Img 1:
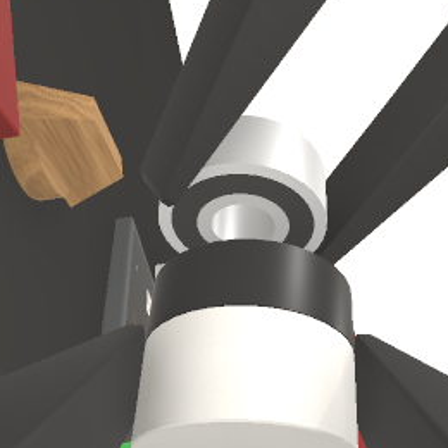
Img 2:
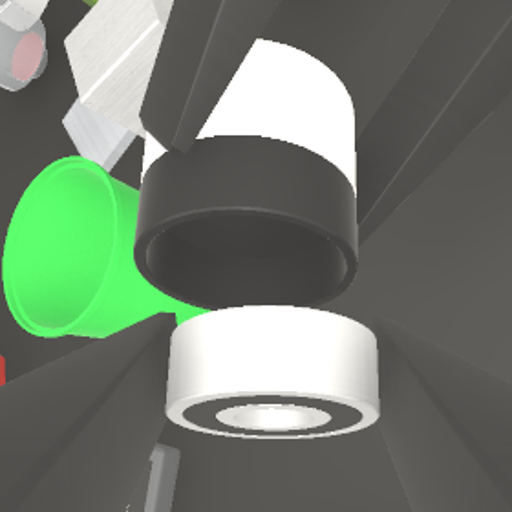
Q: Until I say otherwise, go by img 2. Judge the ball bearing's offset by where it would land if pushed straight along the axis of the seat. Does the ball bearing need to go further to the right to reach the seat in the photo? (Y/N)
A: N
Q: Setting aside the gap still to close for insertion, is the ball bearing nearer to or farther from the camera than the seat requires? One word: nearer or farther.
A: nearer
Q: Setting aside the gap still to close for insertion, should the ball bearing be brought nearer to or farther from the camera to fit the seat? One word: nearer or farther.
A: farther
